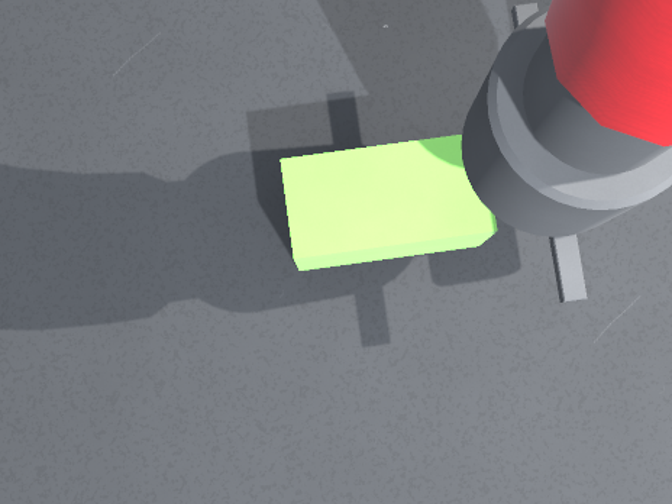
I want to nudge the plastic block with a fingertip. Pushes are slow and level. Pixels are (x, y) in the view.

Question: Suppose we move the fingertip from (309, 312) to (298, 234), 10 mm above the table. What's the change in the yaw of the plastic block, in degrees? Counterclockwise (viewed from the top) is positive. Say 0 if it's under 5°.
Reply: -27
